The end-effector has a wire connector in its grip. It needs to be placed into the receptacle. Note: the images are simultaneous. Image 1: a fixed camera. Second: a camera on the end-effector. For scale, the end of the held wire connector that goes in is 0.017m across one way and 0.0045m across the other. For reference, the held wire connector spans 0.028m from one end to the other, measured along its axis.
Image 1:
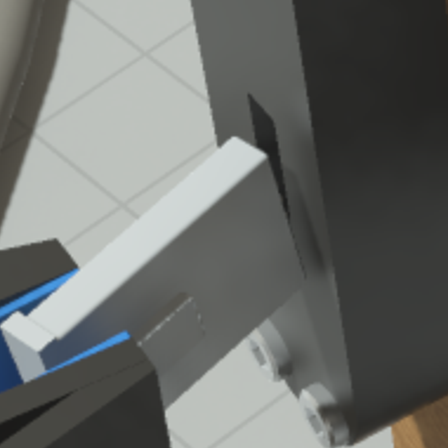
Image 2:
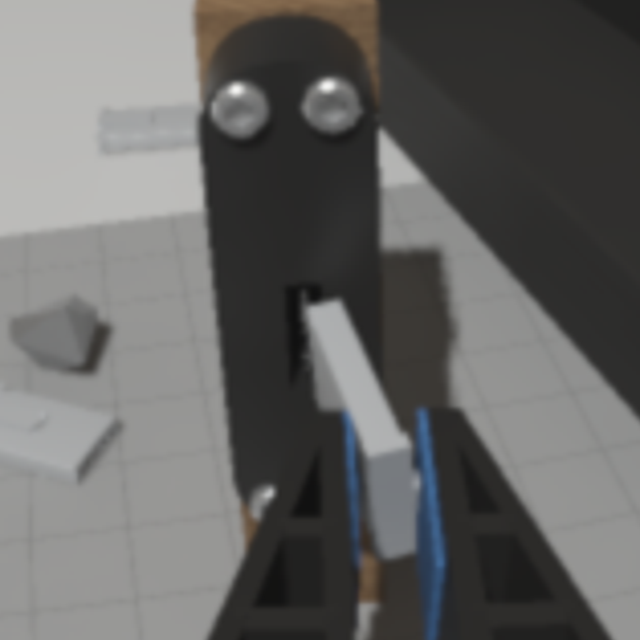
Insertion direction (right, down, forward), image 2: [0.00, -0.48, 0.88]
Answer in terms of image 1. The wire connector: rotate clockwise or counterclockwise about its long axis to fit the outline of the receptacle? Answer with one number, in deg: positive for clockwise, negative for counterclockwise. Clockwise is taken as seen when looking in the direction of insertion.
3
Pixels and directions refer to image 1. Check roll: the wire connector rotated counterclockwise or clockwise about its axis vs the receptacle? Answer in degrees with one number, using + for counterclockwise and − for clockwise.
3
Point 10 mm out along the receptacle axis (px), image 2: (306, 387)
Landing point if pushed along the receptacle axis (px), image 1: (289, 200)
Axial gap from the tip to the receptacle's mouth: 1.8 mm
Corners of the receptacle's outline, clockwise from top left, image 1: (246, 90), (274, 121), (296, 255), (270, 225)
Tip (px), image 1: (272, 209)
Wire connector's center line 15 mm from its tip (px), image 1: (153, 315)
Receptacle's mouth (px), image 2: (305, 338)
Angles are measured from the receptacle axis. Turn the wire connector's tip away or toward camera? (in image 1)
toward
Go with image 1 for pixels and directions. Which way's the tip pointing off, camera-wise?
Away from the camera.
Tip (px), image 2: (328, 352)
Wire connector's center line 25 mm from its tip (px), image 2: (386, 489)
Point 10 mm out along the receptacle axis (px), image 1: (175, 223)
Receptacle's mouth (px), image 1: (272, 174)
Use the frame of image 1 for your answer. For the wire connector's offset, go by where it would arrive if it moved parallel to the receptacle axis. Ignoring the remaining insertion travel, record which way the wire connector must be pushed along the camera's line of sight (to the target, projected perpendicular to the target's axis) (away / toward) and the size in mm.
Away, 1.2 mm
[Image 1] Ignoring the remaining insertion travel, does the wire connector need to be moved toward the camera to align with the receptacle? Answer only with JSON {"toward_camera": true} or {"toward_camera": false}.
{"toward_camera": false}
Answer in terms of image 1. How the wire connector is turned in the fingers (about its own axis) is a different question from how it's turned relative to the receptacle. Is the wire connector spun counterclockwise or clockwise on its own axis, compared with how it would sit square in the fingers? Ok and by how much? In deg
Counterclockwise, 6°
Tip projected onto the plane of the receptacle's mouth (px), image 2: (328, 344)
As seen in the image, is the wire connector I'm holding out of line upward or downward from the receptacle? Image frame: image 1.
downward
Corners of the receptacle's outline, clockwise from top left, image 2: (283, 284), (321, 283), (326, 389), (290, 391)
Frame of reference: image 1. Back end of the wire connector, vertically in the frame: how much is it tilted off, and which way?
13°, down
